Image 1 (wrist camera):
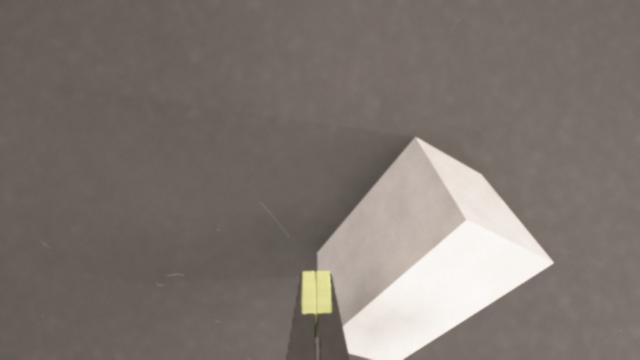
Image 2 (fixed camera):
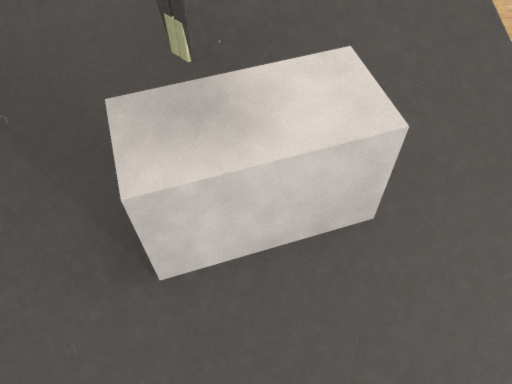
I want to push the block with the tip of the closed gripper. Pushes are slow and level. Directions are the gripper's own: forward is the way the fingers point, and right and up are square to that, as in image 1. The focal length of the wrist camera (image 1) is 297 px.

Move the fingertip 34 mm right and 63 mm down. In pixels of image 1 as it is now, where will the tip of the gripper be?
(374, 346)

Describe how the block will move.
It slides, and turns counterclockwise by about 30° (seen from above).

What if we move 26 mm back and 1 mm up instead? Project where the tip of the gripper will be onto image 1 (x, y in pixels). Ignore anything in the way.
(317, 340)

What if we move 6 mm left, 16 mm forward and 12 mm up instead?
(302, 241)

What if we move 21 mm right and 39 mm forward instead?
(350, 224)

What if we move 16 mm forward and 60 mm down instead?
(316, 318)

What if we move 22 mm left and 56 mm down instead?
(278, 343)

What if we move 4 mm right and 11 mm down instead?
(324, 297)

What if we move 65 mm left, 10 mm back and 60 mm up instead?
(108, 204)
